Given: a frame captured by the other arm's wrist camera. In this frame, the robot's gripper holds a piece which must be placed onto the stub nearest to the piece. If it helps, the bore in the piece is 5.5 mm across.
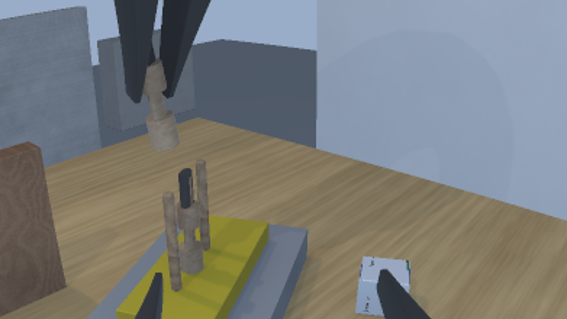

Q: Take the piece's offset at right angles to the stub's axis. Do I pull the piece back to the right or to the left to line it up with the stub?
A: left
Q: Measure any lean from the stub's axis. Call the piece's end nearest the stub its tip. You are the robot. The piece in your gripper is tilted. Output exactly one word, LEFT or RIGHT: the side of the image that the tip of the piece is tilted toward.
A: RIGHT
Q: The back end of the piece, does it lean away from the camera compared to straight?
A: No
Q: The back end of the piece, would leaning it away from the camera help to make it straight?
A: Yes
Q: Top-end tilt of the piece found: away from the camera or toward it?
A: The top end is tilted 5° toward the camera.
